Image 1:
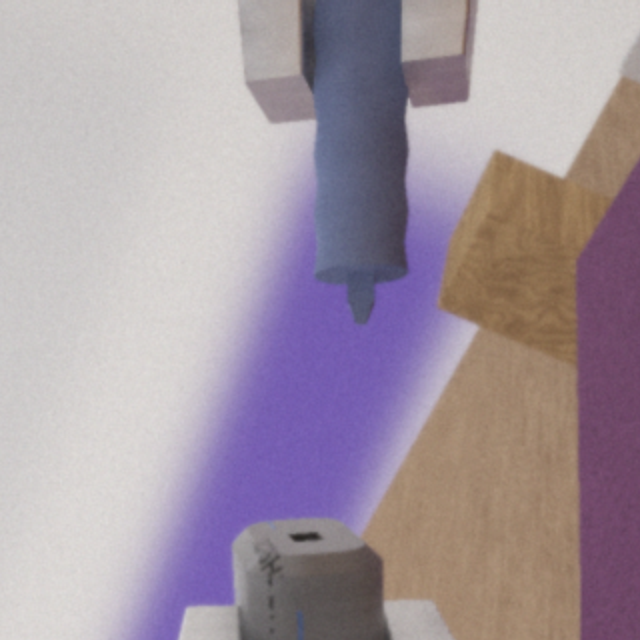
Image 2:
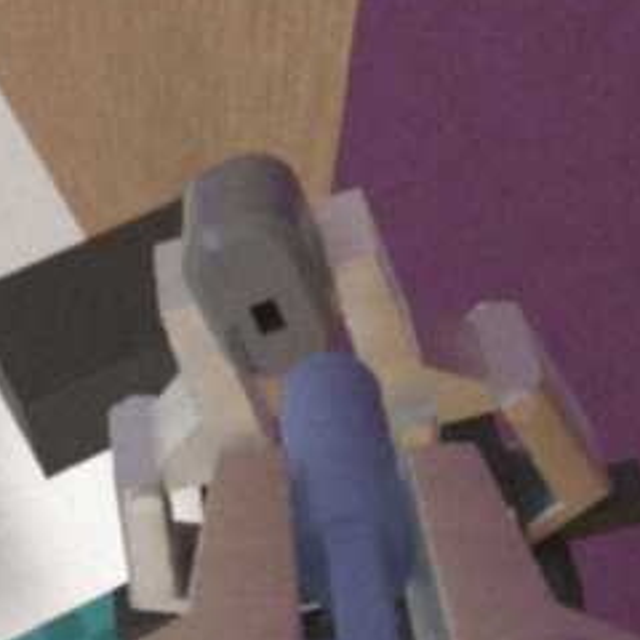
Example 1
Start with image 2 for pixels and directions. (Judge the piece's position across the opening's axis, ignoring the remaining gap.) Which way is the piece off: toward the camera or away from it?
Toward the camera, 7 mm.
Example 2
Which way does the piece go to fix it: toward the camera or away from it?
Away from the camera, 7 mm.
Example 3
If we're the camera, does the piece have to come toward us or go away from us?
away from us
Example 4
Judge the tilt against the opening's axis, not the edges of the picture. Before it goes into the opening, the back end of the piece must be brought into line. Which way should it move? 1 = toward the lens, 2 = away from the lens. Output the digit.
2
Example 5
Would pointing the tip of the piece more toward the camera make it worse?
No
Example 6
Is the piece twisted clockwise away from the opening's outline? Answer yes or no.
Yes
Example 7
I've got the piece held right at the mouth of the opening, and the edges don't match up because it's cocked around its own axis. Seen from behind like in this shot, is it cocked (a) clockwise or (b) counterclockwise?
a
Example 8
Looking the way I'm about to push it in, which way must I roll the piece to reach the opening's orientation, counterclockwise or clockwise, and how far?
Counterclockwise, 15°.
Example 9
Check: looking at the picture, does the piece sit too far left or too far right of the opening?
Too far right
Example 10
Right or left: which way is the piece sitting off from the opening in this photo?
right
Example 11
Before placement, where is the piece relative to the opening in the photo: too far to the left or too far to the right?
It's too far to the right.
